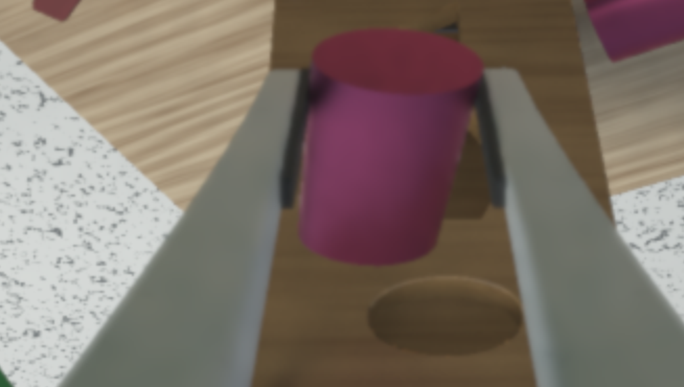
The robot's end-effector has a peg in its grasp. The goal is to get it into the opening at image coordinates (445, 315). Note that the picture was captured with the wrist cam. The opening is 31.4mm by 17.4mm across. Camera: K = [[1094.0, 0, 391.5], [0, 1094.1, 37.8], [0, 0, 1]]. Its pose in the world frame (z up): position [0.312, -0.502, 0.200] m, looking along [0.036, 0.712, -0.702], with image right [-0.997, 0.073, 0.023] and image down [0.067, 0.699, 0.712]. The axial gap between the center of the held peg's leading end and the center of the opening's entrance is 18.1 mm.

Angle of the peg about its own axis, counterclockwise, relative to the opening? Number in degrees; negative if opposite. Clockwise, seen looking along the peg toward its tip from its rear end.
-1

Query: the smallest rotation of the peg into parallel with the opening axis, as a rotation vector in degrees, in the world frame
[4, 0, 6]

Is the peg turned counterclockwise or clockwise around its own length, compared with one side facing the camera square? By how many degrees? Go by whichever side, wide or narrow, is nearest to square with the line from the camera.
8 degrees counterclockwise

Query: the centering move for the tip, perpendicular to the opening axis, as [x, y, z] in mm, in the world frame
[-15.4, 1.1, 7.3]

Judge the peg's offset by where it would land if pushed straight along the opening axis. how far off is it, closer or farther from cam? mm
farther, 6.6 mm

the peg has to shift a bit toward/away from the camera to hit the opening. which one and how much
toward, 6.6 mm

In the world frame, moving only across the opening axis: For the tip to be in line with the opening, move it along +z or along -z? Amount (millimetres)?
7.3 mm +z

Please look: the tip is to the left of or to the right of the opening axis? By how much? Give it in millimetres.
15.8 mm left

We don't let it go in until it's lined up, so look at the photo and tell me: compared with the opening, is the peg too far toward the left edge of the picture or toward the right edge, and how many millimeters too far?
Toward the left edge, 15.8 mm

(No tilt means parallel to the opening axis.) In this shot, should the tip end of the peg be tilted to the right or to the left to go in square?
It should be tilted to the right.

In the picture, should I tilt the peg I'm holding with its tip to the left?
No

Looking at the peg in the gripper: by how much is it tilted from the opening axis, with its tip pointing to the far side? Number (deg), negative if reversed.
4

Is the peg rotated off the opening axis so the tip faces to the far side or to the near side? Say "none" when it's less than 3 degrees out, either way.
far side
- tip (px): [368, 235]
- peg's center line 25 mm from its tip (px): [380, 163]
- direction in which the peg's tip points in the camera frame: [-0.11, 0.65, 0.75]
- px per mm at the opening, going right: 4.9
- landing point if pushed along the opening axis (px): [369, 285]
